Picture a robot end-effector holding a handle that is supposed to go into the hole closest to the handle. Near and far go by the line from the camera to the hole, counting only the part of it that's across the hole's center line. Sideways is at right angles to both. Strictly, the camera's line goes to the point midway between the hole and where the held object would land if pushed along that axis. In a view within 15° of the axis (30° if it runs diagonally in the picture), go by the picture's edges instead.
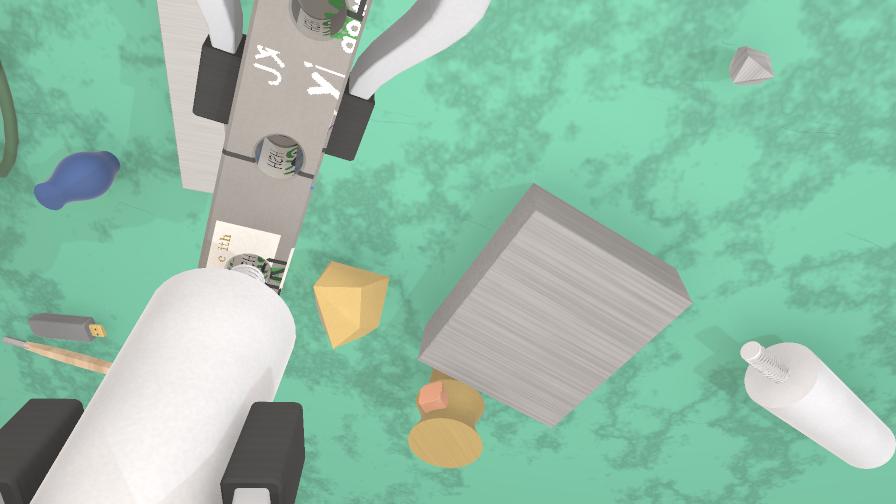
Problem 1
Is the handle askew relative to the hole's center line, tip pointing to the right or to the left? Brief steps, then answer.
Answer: Tip at [246, 278]
50 mm back along its center line: [176, 424]
If it were straight, that would be at [214, 434]
The difference has a component of 38.9 px to the left
At about 5.66 px/mm, that's 38.9 / 5.66 = 6.9 mm
Its rear end leans asin(6.9 / 50) = 8° that way, so its tip points to the right
So: Right

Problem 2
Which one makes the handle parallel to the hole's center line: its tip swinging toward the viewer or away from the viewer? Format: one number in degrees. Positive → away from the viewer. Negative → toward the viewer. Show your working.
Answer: If it were straight, the handle would be seen about 38° from end-on
It's seen about 37° from end-on
Its rear end leans 38 - 37 = 1° toward the viewer, so its tip points away from the viewer
So: -1

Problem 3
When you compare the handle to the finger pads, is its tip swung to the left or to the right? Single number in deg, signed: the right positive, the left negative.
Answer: -1

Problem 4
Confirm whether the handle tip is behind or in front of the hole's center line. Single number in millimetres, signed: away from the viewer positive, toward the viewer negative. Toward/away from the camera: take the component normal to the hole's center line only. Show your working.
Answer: Tip at [246, 278], hole at [248, 272]
Gap along the axis ≈ 3.0 mm
Pushed straight in, it lands at [248, 272]
Its miss has a component of 0.1 px toward the viewer
Scale that way ≈ 2.91 px/mm
Offset = 0.1 / 2.91 = 0.0 mm
So: 0.0
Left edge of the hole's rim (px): [226, 268]
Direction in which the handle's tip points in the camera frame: [-0.06, -0.50, 0.86]
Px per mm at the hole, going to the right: 3.8
